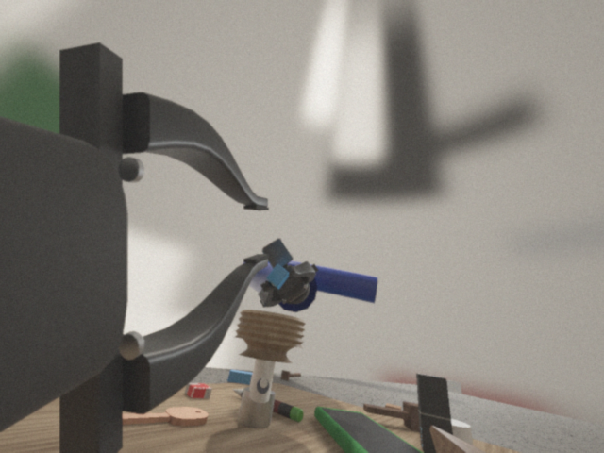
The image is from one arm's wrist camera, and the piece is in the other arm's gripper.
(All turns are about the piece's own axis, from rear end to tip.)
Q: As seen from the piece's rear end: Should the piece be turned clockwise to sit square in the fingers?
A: No
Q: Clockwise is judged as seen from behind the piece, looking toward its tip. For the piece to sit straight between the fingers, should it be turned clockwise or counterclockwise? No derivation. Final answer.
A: Counterclockwise
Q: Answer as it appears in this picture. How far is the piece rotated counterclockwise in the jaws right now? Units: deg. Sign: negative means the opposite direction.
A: 19
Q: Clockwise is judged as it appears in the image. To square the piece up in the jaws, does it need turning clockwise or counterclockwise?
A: Clockwise
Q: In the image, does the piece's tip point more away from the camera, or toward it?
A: Toward
